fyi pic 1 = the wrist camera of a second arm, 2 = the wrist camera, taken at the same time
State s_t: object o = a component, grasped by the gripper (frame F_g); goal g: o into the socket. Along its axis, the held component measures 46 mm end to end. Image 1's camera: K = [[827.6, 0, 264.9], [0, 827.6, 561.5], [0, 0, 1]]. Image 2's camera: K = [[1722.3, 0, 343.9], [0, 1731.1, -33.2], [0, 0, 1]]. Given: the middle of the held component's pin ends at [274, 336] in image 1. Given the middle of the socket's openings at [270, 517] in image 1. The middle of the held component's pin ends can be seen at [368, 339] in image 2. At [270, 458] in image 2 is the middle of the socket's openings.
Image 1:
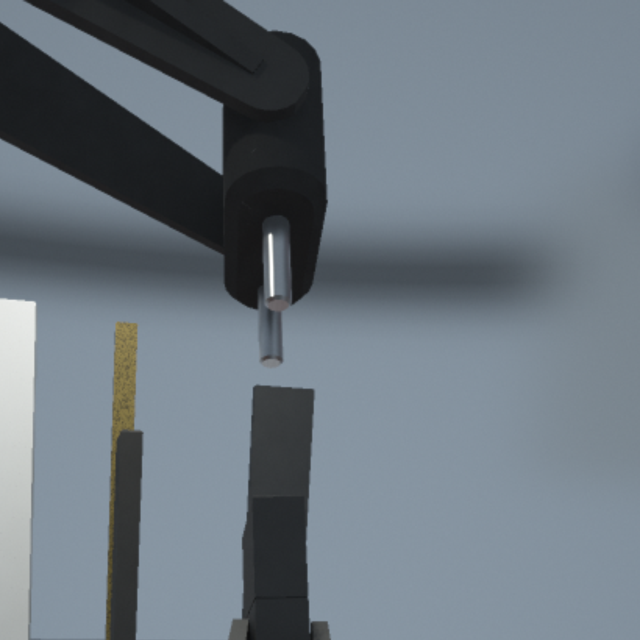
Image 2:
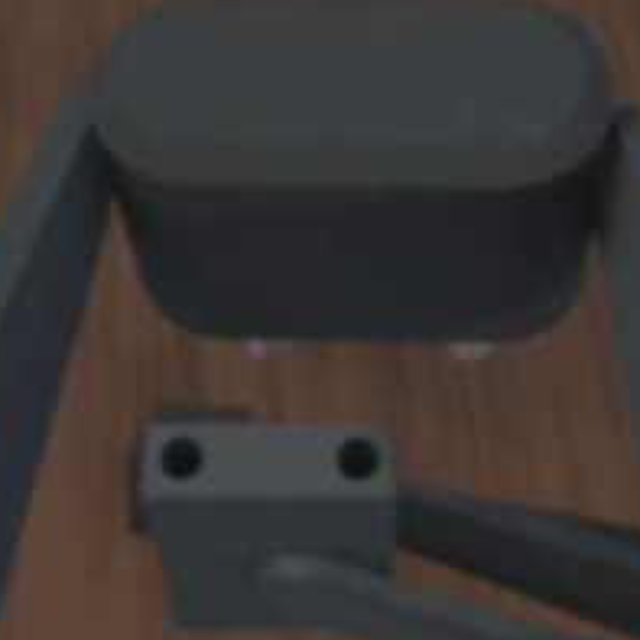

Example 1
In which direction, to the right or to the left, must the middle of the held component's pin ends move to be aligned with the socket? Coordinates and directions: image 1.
Left

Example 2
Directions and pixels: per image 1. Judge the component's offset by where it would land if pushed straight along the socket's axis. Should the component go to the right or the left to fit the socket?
It should go to the left.

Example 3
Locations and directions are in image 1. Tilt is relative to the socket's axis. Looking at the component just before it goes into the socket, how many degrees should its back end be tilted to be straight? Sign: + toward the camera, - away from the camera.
+2°

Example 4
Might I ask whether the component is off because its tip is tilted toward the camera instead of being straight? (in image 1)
Yes

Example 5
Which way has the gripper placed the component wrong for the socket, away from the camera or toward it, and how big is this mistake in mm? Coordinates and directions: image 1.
Toward the camera, 10 mm.

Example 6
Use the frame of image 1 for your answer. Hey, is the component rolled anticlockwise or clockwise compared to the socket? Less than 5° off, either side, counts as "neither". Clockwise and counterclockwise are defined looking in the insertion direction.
neither

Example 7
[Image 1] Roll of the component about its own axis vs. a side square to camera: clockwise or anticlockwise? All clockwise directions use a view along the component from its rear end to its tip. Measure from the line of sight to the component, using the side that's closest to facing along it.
Anticlockwise

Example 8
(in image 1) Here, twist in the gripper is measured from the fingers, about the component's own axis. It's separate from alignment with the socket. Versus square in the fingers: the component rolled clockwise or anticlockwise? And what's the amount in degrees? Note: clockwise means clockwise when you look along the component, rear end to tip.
0°
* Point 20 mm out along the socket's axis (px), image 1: [266, 409]
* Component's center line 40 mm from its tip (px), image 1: [269, 139]
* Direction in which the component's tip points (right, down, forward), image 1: [0.02, 0.97, -0.25]
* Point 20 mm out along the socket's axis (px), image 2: [262, 384]
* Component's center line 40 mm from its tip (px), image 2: [351, 111]
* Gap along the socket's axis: 29 mm
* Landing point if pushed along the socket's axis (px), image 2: [365, 452]
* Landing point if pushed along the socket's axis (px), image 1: [280, 500]

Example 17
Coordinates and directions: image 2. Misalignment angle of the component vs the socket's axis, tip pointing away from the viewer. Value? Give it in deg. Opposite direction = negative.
-1
